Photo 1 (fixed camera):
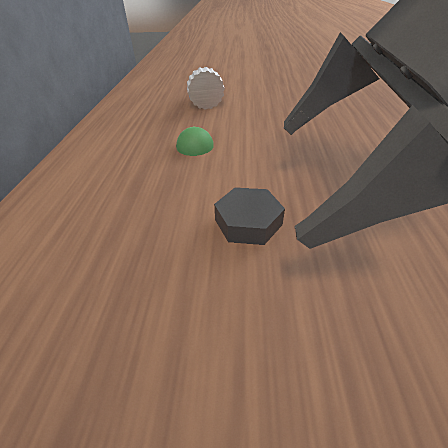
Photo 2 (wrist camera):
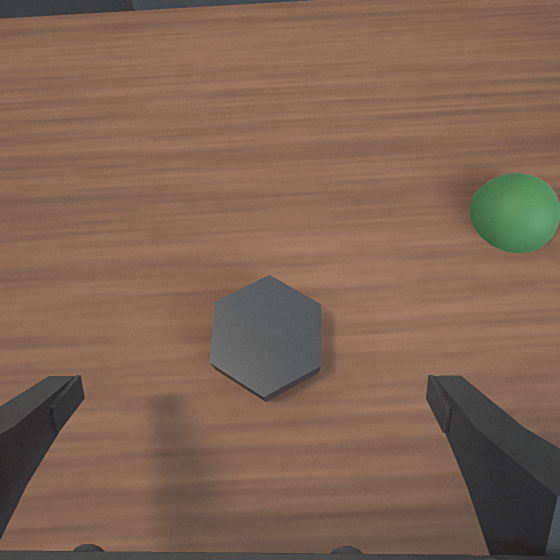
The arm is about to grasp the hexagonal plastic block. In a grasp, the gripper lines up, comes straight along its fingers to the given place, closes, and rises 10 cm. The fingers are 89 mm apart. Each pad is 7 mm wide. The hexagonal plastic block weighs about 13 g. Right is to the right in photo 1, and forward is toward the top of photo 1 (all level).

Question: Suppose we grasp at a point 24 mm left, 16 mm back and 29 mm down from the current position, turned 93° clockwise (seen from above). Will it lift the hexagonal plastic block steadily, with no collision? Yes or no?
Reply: No
